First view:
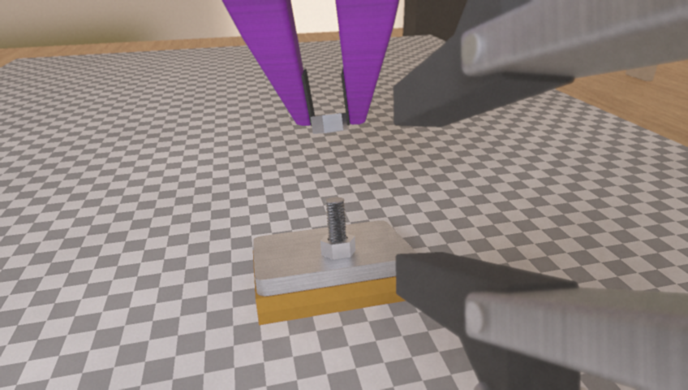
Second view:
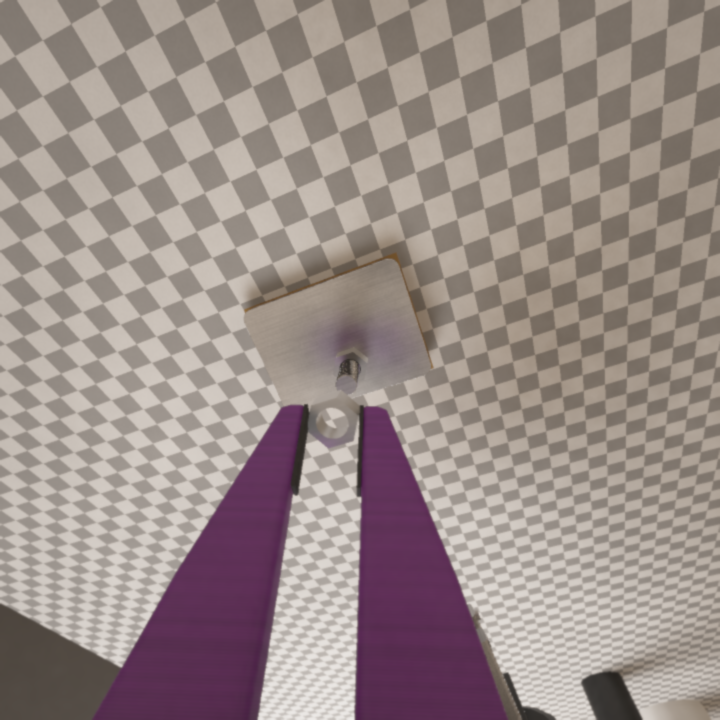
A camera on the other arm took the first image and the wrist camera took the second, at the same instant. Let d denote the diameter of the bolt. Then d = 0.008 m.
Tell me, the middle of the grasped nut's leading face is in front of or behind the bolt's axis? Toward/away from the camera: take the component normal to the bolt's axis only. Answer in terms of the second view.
in front
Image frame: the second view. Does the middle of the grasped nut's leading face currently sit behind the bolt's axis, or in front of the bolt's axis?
in front
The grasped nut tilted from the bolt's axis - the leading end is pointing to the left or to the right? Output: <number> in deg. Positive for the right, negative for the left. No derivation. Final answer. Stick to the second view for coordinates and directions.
5
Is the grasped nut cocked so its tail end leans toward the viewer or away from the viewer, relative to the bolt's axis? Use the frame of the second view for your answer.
toward
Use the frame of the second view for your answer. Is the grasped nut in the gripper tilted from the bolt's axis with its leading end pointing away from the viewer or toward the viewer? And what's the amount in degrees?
away, 4°
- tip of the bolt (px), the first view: (334,199)
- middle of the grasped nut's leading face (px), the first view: (331,132)
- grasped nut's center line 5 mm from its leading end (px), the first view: (329,119)
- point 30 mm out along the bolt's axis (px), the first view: (329,126)
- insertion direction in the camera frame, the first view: [0.06, 0.96, 0.27]
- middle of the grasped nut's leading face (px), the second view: (337,413)
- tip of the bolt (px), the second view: (346,385)
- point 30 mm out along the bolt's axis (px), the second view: (336,427)
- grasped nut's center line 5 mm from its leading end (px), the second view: (333,420)
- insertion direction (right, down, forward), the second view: [0.05, -0.32, 0.95]
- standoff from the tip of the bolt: 27 mm
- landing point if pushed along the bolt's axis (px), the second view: (346,378)
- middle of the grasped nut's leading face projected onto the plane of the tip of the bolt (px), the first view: (335,197)
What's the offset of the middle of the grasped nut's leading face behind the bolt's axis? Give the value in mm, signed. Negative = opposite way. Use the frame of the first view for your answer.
3
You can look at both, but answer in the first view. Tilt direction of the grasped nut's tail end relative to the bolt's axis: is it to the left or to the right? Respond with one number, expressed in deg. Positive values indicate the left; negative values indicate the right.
3
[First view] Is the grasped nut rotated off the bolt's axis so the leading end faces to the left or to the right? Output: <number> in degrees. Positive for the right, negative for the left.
3
